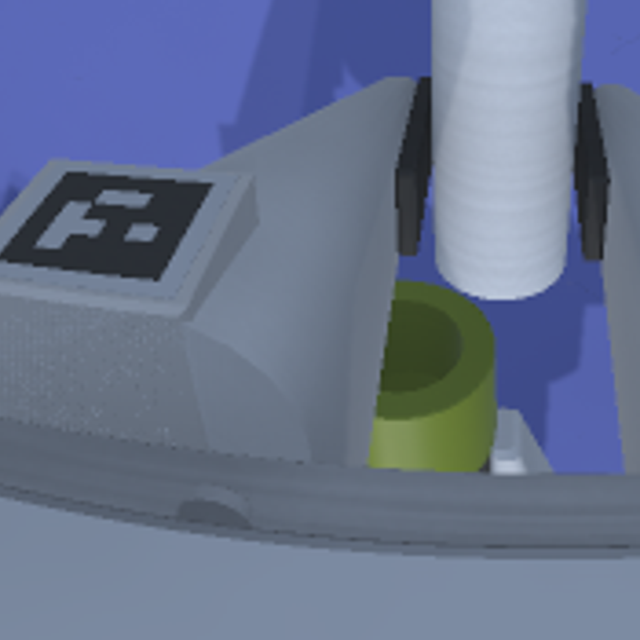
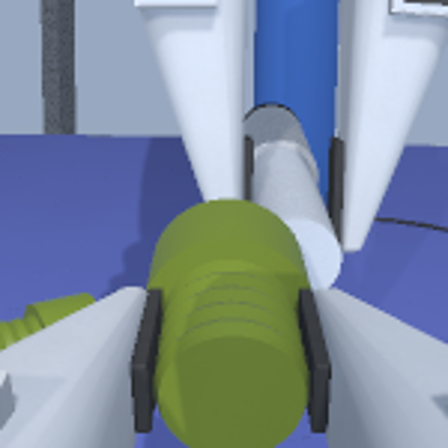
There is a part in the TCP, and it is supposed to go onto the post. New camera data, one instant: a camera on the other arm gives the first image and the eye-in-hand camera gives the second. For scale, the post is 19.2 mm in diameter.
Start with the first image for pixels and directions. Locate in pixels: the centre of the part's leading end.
(399, 344)
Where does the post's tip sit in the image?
(500, 254)
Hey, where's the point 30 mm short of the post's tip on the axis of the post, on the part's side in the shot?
(497, 386)
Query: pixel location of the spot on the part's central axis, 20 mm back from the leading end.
(408, 422)
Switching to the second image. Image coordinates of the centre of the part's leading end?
(227, 270)
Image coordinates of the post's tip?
(297, 260)
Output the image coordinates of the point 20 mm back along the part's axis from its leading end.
(229, 318)
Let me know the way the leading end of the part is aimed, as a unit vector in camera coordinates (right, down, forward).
[-0.10, -0.36, 0.93]
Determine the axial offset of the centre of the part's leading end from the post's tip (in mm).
15.6
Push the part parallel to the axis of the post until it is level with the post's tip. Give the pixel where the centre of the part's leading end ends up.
(228, 241)
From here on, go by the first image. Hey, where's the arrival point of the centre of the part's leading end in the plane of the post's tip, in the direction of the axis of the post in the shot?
(393, 270)
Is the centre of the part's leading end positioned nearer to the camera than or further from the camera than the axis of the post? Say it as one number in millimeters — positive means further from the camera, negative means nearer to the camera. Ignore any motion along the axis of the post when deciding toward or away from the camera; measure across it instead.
-3.2
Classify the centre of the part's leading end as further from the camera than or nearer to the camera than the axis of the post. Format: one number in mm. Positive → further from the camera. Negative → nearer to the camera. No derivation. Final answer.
-3.2
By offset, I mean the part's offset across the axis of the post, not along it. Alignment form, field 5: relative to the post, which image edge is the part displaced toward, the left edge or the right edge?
Left edge
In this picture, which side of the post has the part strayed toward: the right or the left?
It has strayed toward the left.
